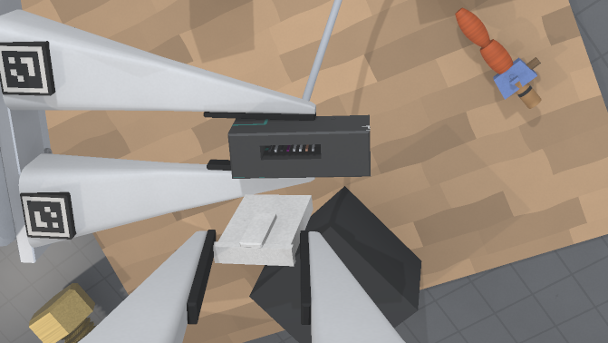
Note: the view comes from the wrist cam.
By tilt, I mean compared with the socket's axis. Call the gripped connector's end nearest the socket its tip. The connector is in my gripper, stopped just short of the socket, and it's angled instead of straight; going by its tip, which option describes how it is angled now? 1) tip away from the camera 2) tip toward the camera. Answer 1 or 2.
2
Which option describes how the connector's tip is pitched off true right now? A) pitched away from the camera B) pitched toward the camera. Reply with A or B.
B
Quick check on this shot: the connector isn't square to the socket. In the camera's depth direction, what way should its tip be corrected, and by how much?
Away from the camera, 7.3°
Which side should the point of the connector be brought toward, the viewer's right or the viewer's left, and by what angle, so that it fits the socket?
The viewer's left, 6.4°
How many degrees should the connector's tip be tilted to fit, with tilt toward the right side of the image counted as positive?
-6.4°
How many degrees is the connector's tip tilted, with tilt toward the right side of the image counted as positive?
6.4°
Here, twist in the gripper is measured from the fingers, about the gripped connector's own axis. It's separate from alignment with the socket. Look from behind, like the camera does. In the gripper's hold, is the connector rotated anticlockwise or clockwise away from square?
It's rotated anticlockwise by 7.3 degrees.
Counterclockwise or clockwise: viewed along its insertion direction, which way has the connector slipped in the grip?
It has slipped counterclockwise in the grip.
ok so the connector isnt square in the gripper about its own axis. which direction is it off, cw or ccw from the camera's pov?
ccw
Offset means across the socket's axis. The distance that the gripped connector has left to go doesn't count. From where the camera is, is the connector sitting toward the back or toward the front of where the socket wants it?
back
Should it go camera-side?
Yes.
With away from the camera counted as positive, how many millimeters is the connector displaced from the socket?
2.3 mm
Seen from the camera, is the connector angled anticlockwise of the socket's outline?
Yes
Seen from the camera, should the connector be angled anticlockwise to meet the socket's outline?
No
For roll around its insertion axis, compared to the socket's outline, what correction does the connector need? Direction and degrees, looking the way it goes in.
Clockwise 2.6°
